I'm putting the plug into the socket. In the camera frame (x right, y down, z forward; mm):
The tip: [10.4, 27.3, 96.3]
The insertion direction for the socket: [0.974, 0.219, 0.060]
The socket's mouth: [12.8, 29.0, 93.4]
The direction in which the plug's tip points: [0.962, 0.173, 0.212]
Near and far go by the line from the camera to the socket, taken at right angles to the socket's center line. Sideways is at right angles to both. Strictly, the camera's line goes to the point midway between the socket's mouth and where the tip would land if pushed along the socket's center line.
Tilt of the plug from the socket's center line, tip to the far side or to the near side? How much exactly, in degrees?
far side, 8°
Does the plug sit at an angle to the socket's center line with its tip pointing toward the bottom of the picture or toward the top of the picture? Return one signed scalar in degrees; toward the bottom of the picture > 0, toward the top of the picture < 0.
-5
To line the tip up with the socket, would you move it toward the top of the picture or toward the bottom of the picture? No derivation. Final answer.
down
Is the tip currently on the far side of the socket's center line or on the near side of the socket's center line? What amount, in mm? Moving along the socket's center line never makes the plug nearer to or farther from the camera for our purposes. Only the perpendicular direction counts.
far side, 2.7 mm
